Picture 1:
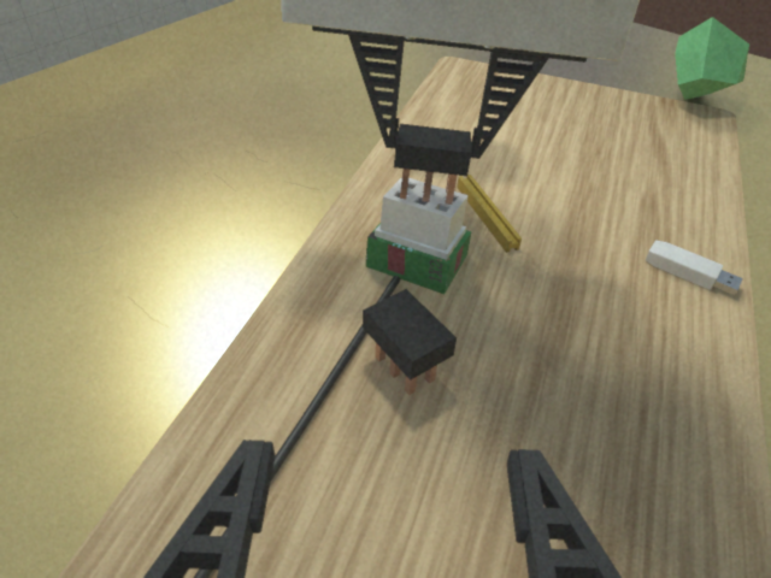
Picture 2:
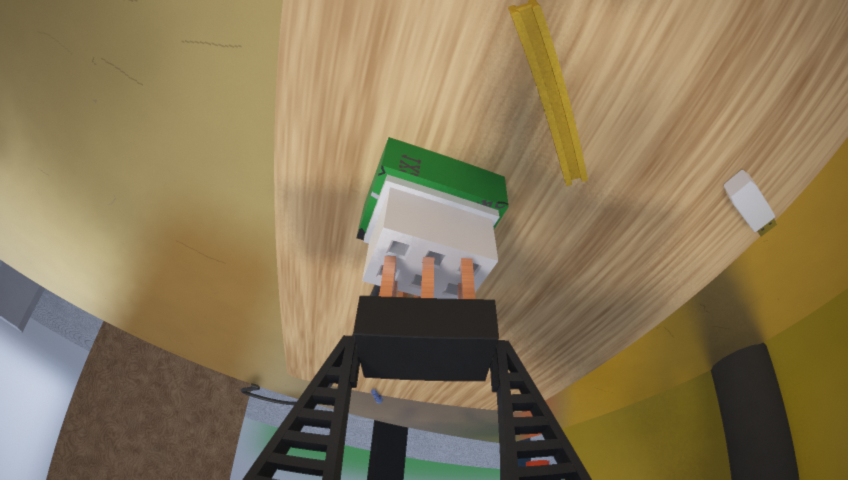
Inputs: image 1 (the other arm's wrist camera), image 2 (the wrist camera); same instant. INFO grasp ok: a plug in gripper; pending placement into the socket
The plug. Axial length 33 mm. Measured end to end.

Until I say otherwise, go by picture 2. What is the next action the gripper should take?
Twist the plug 19.6 deg clockwise, as seen from its back end. Then slide it straight in.
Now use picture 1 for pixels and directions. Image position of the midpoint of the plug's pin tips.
x=426, y=194
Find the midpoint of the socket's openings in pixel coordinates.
x=426, y=196
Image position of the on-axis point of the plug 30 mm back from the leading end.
x=433, y=142
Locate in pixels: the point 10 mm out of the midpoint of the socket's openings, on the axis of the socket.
x=428, y=179
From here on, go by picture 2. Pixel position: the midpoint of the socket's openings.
x=427, y=271
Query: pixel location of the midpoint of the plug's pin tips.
x=428, y=273
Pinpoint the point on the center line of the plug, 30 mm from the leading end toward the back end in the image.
x=425, y=353
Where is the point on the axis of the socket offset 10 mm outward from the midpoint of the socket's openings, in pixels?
x=427, y=295
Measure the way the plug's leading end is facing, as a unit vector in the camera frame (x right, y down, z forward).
[0.03, -0.68, 0.74]
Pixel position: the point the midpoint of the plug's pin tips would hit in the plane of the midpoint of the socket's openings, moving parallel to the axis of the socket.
x=428, y=271
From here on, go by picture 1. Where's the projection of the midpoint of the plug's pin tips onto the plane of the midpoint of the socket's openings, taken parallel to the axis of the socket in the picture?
x=426, y=195
